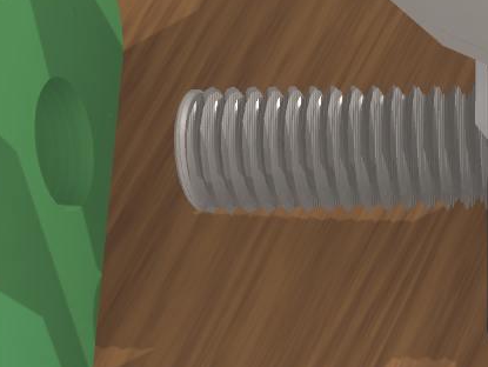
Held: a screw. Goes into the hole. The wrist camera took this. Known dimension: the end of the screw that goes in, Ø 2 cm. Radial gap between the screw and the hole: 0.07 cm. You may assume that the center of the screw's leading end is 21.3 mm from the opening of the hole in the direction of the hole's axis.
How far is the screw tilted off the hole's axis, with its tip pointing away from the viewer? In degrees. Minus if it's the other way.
3

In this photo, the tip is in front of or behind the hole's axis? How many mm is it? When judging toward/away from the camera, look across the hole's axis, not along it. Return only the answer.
in front, 2.4 mm

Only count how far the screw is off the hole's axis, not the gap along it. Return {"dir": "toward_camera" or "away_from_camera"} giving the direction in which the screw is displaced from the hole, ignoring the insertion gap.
{"dir": "toward_camera"}

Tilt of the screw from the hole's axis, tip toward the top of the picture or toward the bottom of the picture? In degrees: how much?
up, 1 degree

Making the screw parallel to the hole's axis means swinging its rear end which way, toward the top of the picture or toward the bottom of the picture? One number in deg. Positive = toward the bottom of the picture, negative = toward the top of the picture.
-1
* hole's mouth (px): [66, 144]
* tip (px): [196, 150]
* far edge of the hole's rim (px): [93, 144]
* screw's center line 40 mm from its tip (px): [446, 147]
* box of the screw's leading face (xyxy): [174, 93, 215, 207]
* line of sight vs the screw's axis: 70 degrees
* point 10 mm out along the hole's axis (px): [129, 143]
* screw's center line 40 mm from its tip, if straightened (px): [447, 145]
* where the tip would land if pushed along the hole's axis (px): [60, 154]
